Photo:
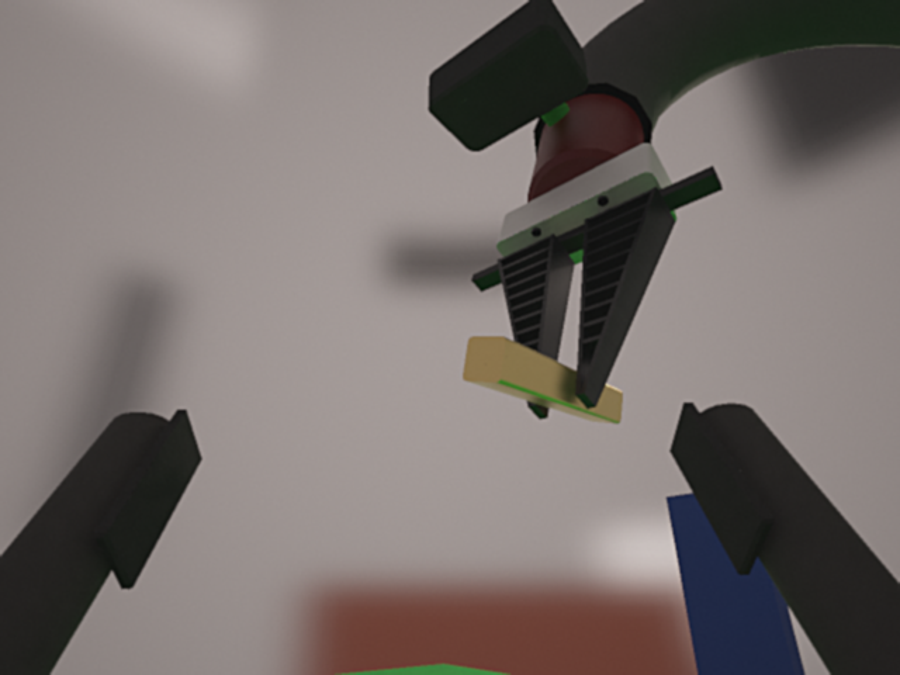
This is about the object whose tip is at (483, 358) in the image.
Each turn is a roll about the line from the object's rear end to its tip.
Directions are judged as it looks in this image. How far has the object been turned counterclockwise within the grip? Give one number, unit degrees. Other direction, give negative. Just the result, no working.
-16
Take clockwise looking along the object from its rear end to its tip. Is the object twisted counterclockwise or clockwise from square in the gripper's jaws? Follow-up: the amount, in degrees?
counterclockwise, 16 deg
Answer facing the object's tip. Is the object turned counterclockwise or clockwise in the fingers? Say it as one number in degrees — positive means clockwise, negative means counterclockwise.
16
